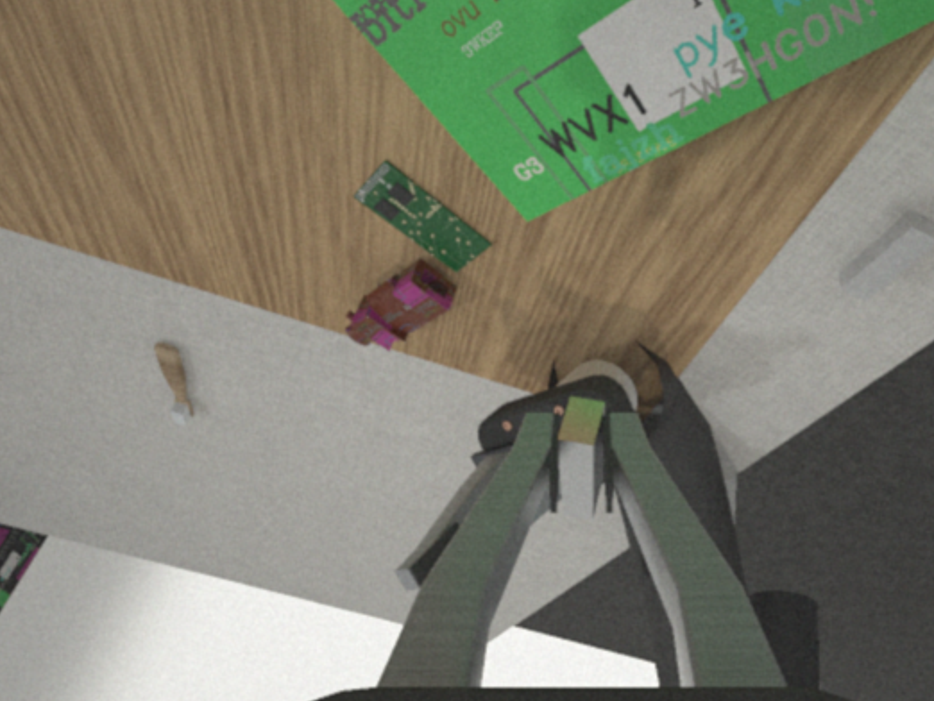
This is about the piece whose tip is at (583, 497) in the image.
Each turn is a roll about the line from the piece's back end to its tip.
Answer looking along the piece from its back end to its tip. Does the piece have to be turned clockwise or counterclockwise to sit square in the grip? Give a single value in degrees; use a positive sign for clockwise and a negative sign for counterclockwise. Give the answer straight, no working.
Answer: -13
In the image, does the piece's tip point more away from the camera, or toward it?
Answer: Away
